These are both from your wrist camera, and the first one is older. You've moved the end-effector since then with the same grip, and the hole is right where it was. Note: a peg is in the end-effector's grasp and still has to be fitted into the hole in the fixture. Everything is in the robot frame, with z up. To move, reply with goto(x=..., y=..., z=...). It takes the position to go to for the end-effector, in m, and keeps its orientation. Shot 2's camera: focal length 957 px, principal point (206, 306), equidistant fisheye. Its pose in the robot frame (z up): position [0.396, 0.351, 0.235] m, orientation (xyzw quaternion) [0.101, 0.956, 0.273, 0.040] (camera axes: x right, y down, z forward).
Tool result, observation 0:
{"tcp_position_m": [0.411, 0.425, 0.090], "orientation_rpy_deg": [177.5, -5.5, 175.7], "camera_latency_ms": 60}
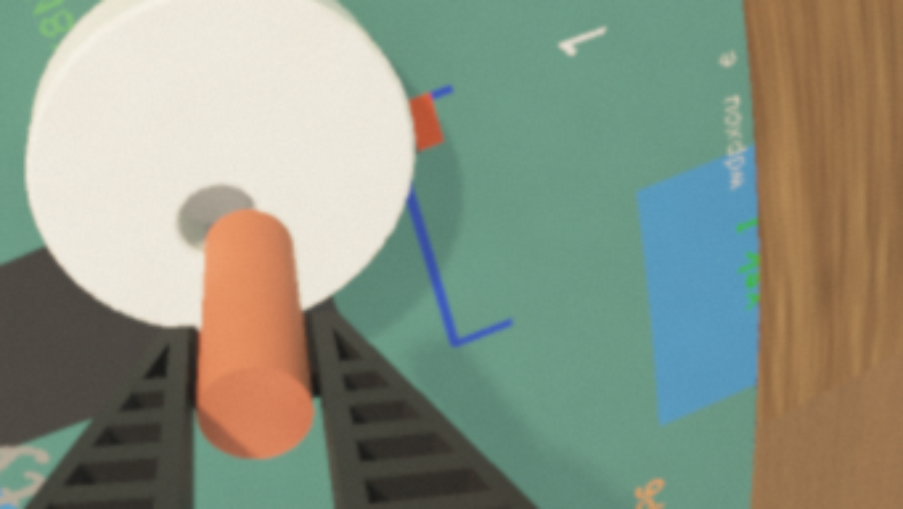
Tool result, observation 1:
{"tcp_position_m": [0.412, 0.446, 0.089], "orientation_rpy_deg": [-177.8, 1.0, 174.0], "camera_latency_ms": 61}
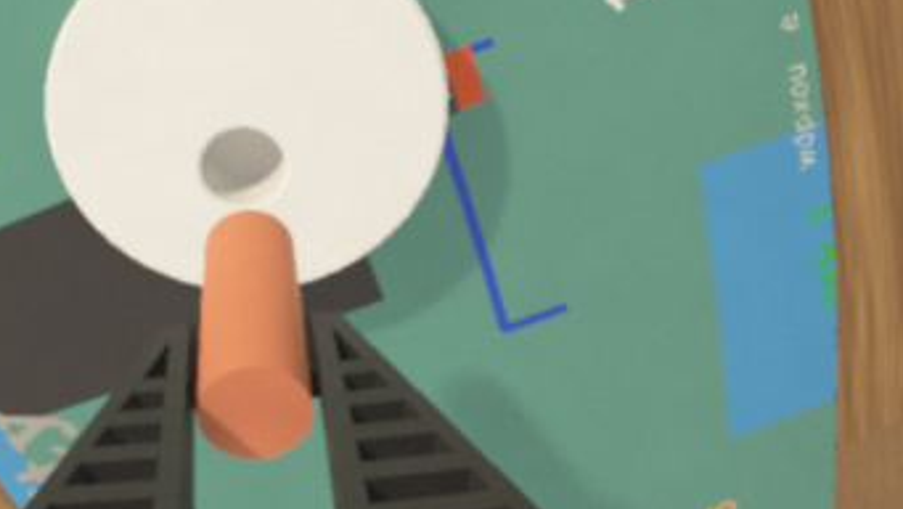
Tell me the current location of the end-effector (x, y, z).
[0.412, 0.446, 0.089]

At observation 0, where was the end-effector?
[0.411, 0.425, 0.090]

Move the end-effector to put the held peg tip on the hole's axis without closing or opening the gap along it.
goto(x=0.412, y=0.444, z=0.089)

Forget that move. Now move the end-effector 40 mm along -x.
goto(x=0.372, y=0.446, z=0.089)
